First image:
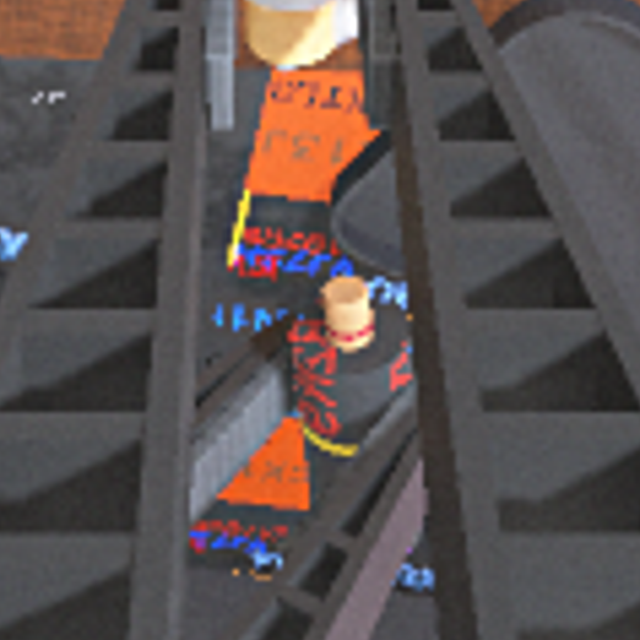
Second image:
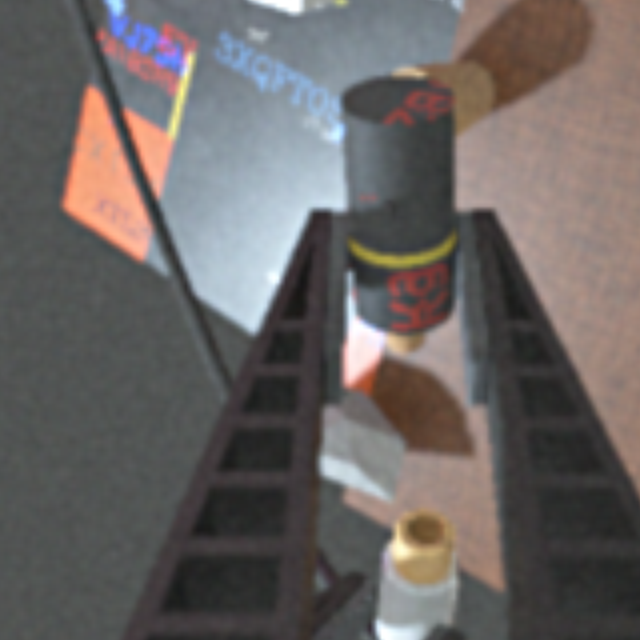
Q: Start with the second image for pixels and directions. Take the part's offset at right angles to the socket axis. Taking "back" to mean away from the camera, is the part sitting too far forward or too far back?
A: too far back
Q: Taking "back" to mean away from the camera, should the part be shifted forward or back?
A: forward
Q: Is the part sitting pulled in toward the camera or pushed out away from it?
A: Pushed out away from the camera, 3 mm.
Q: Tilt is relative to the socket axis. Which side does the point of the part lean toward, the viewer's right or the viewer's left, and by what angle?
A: The viewer's right, 6°
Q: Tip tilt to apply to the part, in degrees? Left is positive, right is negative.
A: +6°
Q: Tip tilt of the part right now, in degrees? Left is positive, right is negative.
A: -6°
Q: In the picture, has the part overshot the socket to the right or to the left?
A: It has overshot to the left.
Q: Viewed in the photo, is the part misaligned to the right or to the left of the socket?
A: Left
